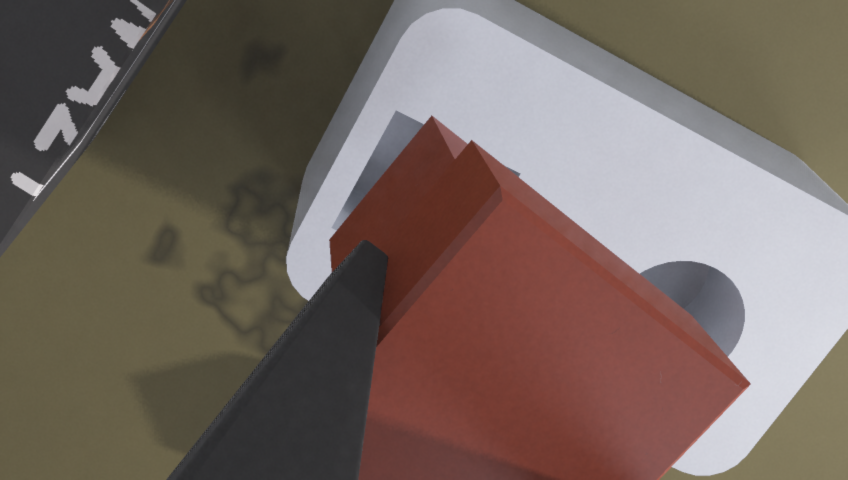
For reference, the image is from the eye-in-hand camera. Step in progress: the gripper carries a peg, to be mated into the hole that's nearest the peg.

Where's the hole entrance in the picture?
[425, 201]
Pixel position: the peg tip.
[441, 223]
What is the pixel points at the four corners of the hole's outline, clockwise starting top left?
[396, 110], [520, 173], [452, 285], [331, 227]
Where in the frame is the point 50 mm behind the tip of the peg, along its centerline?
[484, 334]
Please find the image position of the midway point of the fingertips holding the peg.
[491, 358]
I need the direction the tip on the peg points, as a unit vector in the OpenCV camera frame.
[-0.11, -0.33, 0.94]
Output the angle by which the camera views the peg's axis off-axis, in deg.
20 degrees
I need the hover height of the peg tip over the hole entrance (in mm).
33.3 mm
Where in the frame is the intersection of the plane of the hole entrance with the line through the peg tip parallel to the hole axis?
[434, 162]
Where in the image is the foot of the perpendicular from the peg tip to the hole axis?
[430, 266]
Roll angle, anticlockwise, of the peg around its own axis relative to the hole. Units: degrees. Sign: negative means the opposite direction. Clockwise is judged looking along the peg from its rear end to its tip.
-12
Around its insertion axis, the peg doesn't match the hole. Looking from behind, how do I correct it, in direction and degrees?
Counter-clockwise by 12°
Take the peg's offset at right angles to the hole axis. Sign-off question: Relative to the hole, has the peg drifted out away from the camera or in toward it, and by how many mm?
In toward the camera, 8.8 mm
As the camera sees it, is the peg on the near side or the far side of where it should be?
the near side
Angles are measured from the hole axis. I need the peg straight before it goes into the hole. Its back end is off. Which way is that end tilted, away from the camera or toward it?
Toward the camera.
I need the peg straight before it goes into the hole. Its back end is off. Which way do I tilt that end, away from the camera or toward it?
Away from the camera.
